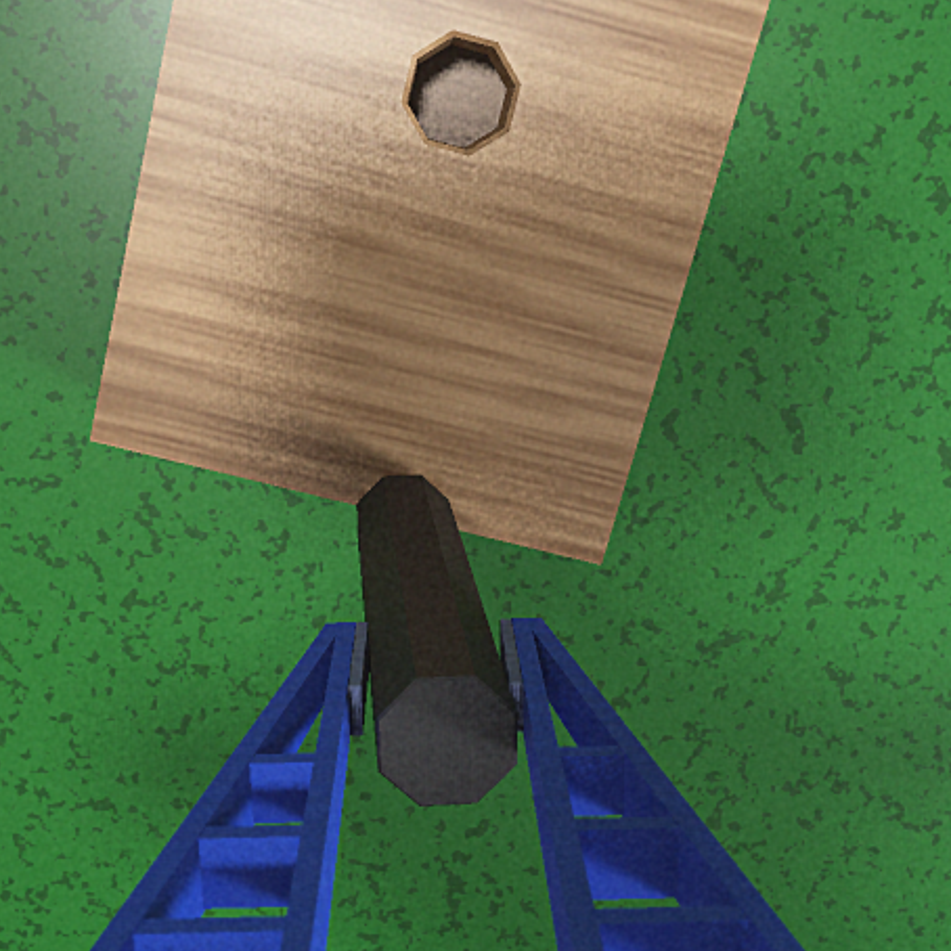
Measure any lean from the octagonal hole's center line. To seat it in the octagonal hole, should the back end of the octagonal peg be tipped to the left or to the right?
left
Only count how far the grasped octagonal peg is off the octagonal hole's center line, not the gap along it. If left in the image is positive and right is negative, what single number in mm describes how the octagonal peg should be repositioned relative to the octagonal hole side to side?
-6 mm
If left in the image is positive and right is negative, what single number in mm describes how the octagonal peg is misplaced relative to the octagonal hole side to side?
+6 mm
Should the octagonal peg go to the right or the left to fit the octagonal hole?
It should go to the right.
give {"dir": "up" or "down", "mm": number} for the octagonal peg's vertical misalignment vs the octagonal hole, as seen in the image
{"dir": "down", "mm": 46}
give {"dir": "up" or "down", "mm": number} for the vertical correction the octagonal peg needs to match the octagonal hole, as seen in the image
{"dir": "up", "mm": 46}
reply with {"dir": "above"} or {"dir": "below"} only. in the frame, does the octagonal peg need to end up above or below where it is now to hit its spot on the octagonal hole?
{"dir": "above"}
